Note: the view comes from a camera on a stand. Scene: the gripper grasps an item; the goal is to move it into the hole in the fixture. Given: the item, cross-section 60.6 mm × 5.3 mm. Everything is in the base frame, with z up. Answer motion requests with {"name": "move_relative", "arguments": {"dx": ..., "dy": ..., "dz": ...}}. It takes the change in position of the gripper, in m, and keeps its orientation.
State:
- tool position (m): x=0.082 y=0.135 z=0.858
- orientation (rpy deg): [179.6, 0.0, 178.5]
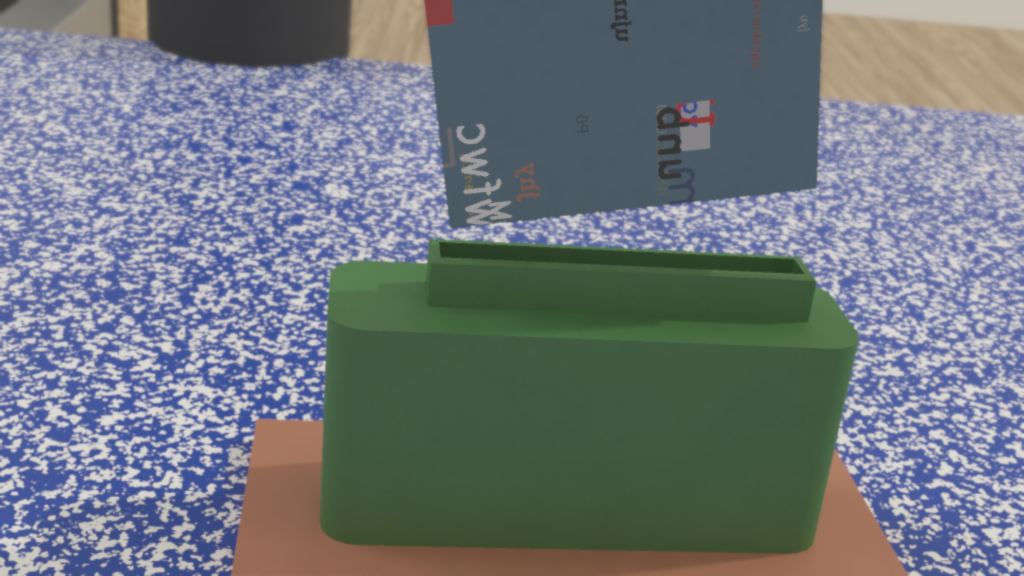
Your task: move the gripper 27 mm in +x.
{"name": "move_relative", "arguments": {"dx": 0.027, "dy": 0.000, "dz": 0.000}}

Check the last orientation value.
[179.6, 0.0, 178.5]

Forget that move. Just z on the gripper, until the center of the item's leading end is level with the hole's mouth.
{"name": "move_relative", "arguments": {"dx": 0.000, "dy": 0.000, "dz": -0.010}}
